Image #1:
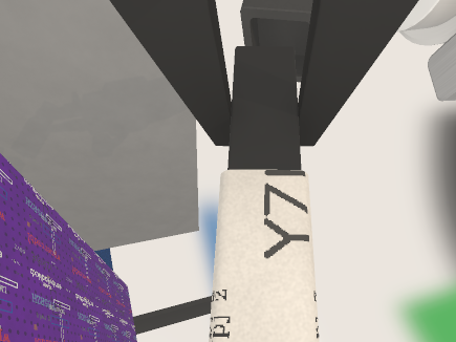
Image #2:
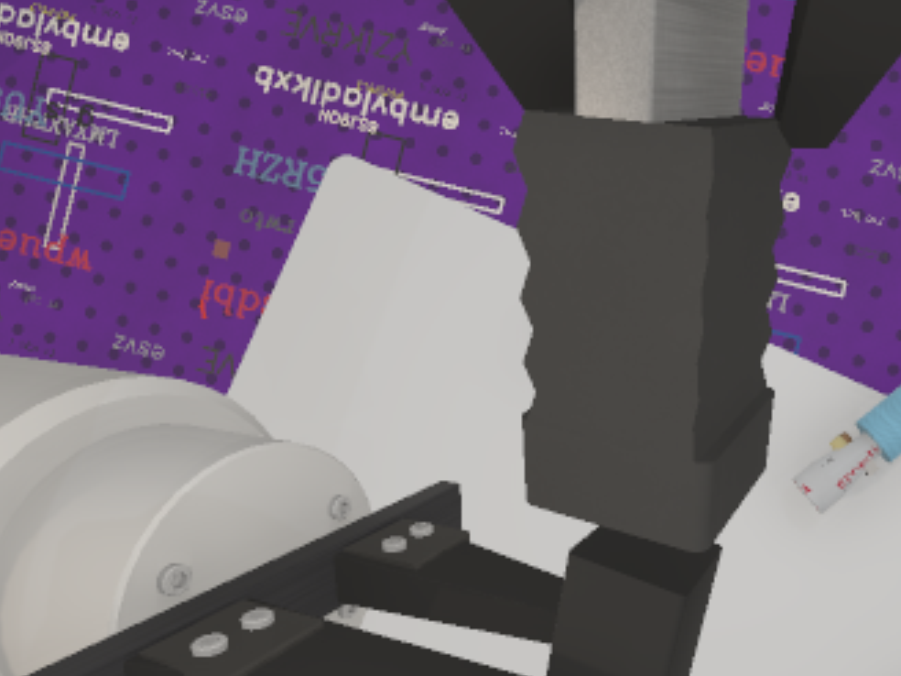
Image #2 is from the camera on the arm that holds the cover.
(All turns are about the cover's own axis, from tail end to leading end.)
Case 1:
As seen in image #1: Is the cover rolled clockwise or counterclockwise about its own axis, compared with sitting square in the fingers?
Counterclockwise
